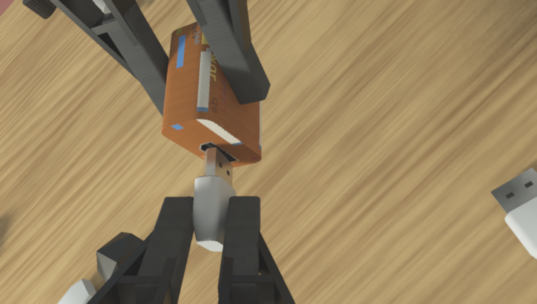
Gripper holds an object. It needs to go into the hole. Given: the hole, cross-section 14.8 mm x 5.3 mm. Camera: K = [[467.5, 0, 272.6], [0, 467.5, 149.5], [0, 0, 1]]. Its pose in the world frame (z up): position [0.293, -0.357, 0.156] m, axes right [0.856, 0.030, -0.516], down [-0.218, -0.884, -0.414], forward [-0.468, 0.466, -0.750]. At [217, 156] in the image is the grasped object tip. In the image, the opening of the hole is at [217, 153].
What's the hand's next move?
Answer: Turn the object 12° anticlockwise, as seen from its back end. Then slide it straight in.

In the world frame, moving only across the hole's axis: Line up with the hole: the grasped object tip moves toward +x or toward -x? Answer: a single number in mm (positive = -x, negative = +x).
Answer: 0.0

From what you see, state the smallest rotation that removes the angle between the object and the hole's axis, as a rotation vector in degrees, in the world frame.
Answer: [0, 0, 0]

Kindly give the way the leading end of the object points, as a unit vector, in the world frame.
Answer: [0.00, 1.00, 0.07]
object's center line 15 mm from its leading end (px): [215, 204]
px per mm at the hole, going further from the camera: 1.3
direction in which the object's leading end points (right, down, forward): [0.00, -0.91, 0.41]
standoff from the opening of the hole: 1.0 mm
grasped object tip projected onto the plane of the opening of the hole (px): [218, 153]
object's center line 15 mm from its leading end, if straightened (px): [215, 204]
